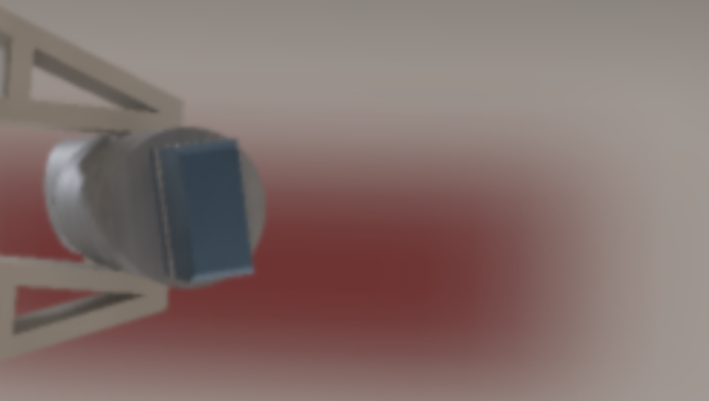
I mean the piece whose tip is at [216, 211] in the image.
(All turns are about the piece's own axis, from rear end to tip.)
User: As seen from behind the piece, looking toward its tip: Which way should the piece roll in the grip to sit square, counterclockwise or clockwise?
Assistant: counterclockwise
